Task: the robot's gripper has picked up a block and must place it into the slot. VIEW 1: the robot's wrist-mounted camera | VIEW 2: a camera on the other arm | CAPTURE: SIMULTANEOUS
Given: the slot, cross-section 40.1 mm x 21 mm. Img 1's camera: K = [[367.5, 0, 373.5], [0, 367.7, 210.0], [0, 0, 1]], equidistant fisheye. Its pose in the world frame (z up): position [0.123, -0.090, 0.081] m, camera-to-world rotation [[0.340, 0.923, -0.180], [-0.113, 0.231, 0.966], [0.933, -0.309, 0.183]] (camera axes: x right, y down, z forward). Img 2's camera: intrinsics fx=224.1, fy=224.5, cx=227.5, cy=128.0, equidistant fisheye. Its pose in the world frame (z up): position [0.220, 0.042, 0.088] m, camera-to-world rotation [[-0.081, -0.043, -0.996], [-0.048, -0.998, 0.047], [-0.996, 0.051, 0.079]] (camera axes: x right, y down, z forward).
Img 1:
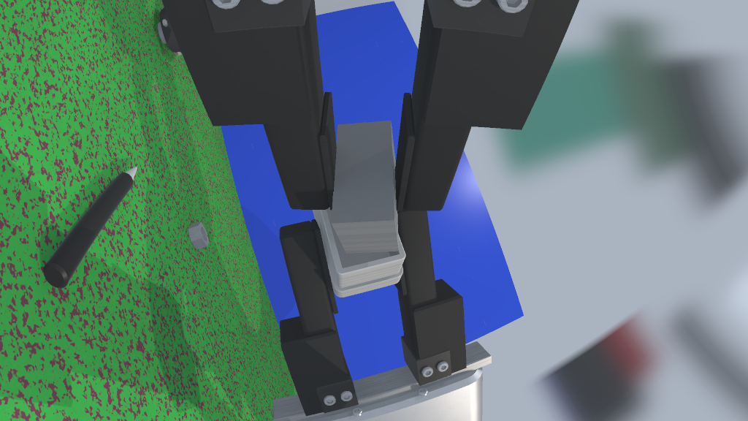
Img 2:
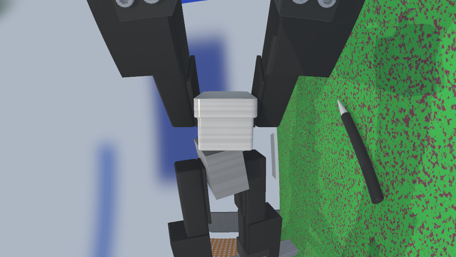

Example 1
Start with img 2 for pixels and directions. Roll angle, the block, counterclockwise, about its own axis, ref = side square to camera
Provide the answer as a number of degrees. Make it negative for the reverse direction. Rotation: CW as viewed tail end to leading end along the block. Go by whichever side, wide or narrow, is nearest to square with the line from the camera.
-10
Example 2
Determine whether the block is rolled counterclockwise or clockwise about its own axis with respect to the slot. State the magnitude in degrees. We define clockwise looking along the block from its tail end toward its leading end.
clockwise, 17°
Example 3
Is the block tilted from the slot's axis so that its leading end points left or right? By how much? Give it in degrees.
left, 11°
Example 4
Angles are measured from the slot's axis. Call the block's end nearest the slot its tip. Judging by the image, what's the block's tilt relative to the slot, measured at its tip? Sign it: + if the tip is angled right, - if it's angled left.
-11°
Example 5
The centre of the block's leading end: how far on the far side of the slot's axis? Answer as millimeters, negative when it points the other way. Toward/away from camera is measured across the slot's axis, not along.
0.6
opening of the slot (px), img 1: [356, 212]
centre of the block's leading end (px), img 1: [372, 204]
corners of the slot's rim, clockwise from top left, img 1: [317, 175], [368, 165], [399, 254], [342, 268]
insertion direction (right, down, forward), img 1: [-0.08, 0.49, 0.87]
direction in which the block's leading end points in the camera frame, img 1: [0.11, 0.46, 0.88]
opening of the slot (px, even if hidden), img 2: [225, 137]
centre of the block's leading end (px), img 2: [214, 142]
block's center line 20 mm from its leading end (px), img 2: [221, 173]
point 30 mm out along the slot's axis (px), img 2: [225, 186]
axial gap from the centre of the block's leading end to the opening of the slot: 2.5 mm
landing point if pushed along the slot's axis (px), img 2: [214, 137]
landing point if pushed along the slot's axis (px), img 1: [371, 208]
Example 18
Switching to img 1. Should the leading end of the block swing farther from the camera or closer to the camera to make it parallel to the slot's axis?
closer
